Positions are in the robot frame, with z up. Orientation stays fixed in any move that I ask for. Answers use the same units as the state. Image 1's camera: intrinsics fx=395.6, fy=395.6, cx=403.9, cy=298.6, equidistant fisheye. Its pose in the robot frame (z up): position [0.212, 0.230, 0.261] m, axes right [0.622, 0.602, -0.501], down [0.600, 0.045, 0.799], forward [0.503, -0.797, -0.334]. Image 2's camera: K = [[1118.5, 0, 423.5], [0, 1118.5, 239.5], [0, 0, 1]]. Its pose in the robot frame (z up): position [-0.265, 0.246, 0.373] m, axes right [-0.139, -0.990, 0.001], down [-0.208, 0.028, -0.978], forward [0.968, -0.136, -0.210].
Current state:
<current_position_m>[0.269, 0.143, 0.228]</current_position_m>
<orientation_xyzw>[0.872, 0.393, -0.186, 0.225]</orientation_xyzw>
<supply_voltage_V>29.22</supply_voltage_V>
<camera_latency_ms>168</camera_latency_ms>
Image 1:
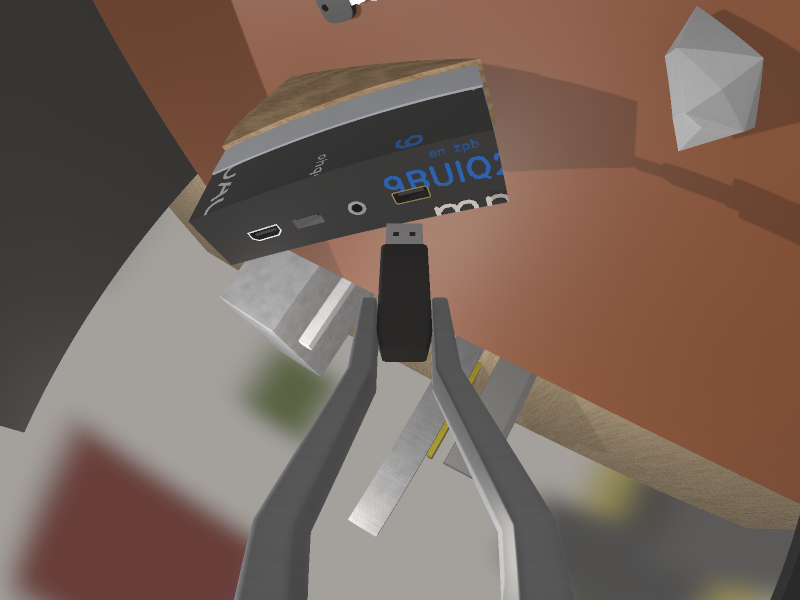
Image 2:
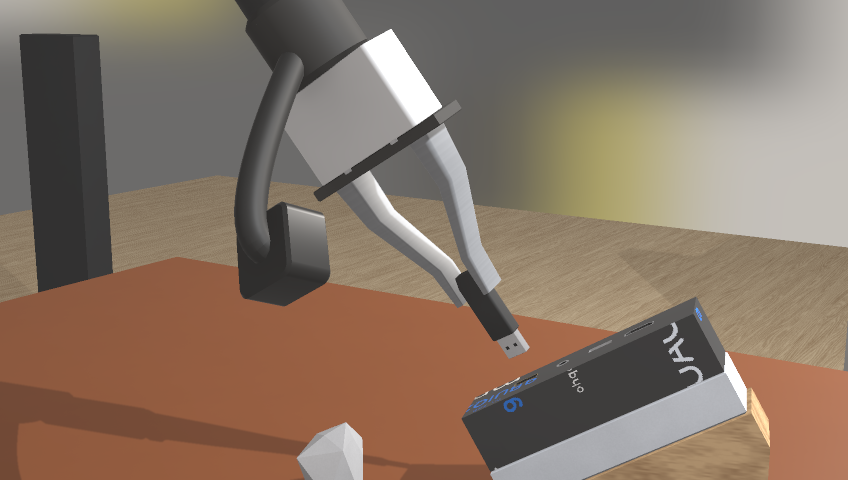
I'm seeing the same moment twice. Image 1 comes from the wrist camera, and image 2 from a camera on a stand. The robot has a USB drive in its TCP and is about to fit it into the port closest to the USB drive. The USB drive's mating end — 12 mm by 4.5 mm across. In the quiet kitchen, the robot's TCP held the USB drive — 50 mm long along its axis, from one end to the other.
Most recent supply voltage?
29.22 V
